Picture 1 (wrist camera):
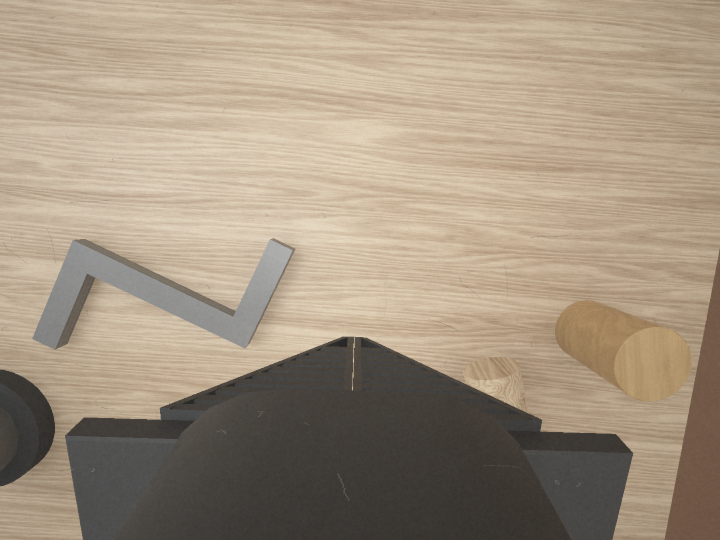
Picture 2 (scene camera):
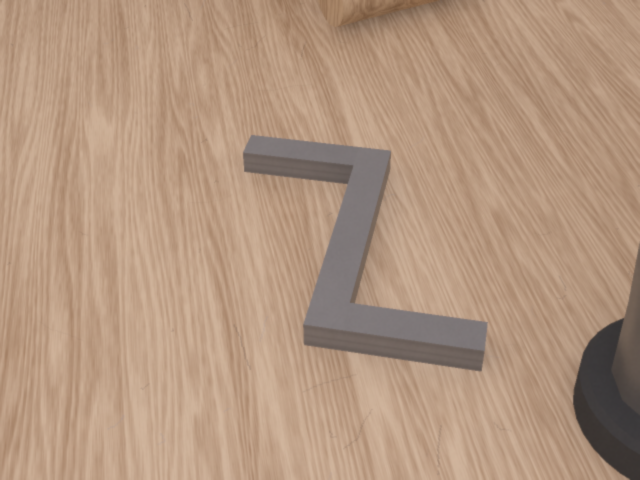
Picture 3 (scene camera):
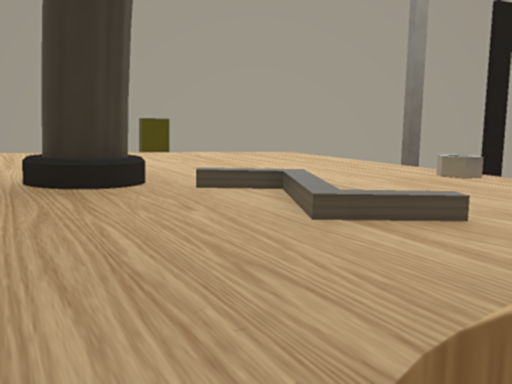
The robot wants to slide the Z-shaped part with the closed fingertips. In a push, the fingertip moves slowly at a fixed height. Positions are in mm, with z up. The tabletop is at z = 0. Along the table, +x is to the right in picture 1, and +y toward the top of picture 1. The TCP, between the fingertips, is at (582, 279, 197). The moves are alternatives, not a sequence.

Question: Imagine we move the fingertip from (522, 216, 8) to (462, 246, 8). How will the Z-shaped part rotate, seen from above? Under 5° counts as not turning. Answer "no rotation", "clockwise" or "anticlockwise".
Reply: no rotation

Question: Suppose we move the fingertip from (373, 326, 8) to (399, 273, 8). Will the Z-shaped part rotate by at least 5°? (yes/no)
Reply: yes

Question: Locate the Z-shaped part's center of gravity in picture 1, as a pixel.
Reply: (164, 293)

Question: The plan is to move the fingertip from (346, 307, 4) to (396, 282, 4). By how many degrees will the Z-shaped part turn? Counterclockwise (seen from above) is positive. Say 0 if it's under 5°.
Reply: 0

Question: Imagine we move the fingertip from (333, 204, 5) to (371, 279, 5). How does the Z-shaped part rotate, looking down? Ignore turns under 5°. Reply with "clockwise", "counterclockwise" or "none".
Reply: clockwise

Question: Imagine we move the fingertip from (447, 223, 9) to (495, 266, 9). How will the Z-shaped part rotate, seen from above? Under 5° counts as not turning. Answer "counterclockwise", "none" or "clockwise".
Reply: counterclockwise

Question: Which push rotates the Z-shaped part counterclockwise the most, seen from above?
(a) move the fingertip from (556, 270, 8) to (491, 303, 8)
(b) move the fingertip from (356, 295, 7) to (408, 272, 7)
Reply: (a)

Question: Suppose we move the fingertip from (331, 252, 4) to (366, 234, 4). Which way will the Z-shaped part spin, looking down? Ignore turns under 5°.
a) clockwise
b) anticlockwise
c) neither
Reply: b

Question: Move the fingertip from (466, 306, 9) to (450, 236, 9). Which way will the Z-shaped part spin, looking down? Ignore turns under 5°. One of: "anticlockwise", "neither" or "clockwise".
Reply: clockwise

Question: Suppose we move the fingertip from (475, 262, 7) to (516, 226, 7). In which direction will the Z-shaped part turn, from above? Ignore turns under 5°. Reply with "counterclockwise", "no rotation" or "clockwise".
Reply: clockwise

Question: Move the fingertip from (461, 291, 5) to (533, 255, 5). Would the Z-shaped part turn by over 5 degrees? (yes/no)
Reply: yes

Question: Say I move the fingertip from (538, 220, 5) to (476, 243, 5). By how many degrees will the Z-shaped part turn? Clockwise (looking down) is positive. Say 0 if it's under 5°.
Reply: 0

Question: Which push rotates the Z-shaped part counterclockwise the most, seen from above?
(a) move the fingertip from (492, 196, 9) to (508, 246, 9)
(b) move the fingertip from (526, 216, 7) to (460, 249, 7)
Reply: (a)
